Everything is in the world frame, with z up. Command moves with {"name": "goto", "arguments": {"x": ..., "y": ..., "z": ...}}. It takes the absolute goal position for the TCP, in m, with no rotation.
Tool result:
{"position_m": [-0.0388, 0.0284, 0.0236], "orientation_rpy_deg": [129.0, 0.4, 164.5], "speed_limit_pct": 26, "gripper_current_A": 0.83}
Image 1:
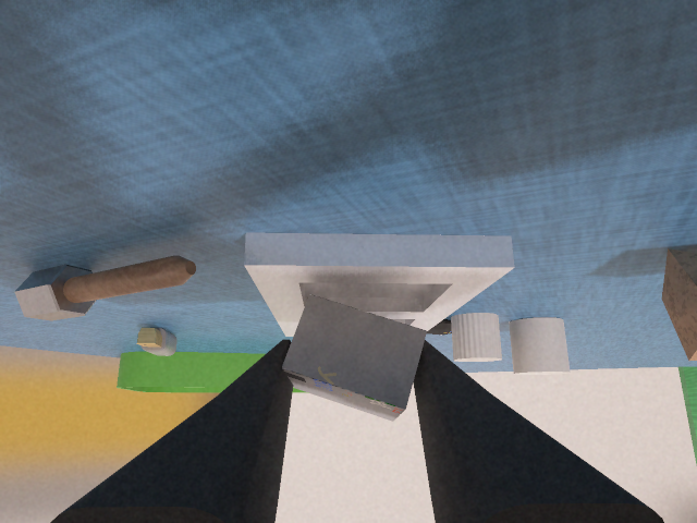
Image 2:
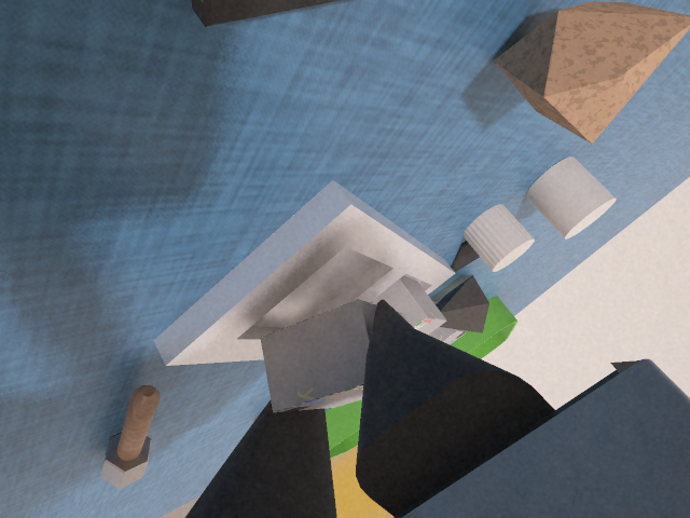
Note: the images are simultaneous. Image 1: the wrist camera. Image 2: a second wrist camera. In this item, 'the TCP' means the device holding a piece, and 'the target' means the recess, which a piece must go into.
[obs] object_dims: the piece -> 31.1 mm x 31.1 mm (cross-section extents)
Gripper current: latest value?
0.83 A
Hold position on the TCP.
{"name": "goto", "arguments": {"x": -0.0388, "y": 0.0284, "z": 0.0236}}
